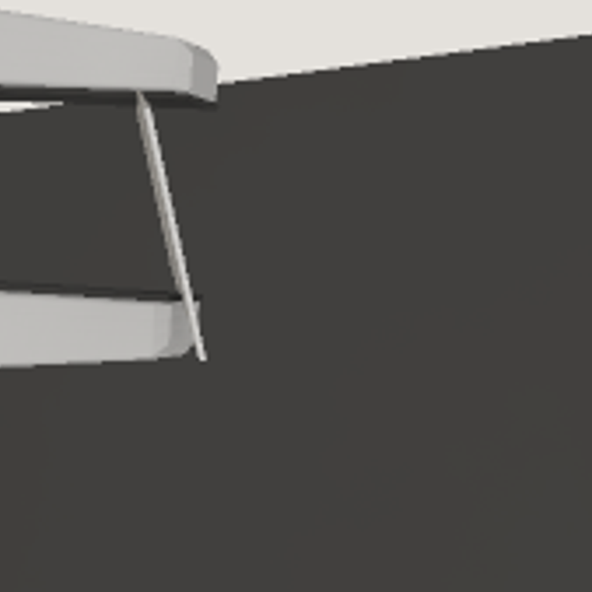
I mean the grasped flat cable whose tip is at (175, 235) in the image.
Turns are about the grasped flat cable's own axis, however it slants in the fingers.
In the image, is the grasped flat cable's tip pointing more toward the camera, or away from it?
Toward
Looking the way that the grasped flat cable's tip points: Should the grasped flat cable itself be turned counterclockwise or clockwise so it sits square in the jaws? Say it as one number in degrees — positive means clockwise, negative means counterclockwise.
-18
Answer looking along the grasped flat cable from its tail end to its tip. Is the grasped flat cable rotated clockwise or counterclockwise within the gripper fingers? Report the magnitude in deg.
18° clockwise
